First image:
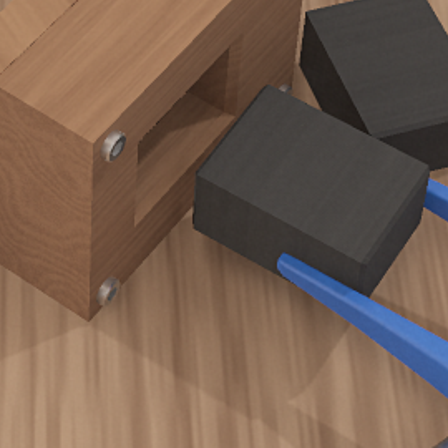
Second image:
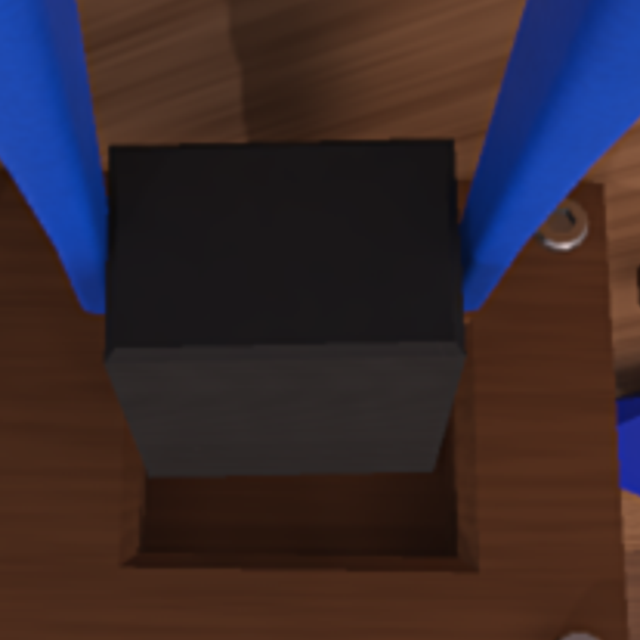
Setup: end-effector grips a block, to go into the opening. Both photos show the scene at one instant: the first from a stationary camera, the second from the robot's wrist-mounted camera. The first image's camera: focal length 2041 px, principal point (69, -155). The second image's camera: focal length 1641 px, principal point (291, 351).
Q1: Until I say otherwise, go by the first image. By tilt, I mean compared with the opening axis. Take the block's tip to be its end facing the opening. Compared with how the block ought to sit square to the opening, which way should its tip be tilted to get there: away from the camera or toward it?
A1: Away from the camera
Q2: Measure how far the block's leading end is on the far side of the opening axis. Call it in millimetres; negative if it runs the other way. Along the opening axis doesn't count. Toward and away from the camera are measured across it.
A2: 3.4
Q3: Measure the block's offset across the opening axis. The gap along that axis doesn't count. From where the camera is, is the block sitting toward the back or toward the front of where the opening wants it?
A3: back
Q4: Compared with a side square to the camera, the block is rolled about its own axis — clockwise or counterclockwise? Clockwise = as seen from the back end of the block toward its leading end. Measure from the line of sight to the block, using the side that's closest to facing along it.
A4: Clockwise
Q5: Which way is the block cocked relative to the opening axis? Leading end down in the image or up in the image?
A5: Down
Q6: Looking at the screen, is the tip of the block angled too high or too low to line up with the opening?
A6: Too low
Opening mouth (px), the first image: (189, 128)
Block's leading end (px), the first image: (227, 154)
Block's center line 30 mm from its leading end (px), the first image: (354, 221)
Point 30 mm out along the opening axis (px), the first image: (310, 199)
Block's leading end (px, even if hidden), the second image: (289, 387)
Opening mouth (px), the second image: (300, 439)
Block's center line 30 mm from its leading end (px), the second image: (284, 284)
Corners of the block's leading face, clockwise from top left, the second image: (160, 312), (415, 306), (422, 465), (159, 470)
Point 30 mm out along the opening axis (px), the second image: (314, 352)
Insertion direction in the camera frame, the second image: [-0.04, 0.31, 0.95]
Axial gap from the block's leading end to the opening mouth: 8.9 mm
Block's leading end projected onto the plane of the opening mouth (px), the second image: (286, 411)
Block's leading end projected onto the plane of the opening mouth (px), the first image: (192, 133)
